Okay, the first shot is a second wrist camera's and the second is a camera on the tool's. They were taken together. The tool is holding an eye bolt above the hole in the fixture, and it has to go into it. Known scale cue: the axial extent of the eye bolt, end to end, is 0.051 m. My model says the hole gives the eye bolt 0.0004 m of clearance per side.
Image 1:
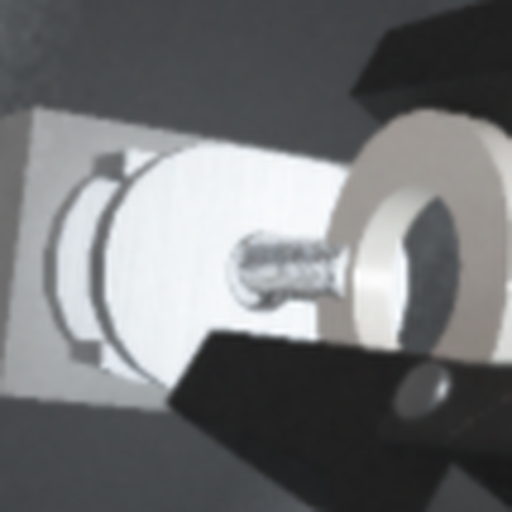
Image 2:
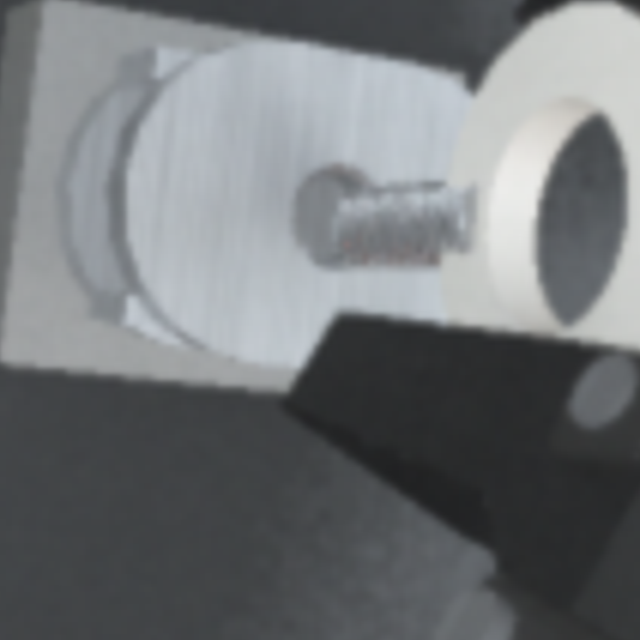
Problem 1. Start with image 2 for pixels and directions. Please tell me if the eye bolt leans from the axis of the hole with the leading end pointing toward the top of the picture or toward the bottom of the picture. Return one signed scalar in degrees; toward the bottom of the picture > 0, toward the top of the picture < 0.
+2

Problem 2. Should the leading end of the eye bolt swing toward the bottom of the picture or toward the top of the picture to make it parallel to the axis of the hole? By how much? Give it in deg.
Up, 2 degrees

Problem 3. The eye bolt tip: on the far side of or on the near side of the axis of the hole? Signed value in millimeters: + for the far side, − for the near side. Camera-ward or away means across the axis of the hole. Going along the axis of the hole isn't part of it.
+2

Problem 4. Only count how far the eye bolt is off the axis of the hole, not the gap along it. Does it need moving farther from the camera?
No.

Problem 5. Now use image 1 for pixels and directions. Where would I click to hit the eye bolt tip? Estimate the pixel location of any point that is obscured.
[262, 264]

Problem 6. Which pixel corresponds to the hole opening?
[263, 272]

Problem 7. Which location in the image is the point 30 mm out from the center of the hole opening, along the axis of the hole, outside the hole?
[402, 277]

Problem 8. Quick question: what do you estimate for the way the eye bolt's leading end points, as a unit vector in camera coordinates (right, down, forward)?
[-0.32, -0.04, 0.95]

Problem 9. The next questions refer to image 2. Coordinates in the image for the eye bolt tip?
[364, 228]

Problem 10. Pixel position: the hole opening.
[339, 217]

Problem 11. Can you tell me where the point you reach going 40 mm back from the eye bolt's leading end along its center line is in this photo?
[622, 217]

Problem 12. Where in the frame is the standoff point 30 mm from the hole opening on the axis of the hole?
[507, 220]

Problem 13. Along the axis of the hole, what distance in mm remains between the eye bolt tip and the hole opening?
2 mm

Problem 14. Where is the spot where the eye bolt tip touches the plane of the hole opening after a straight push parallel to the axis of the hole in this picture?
[352, 228]

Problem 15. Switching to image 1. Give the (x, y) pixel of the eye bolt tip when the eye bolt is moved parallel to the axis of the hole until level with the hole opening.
[253, 264]
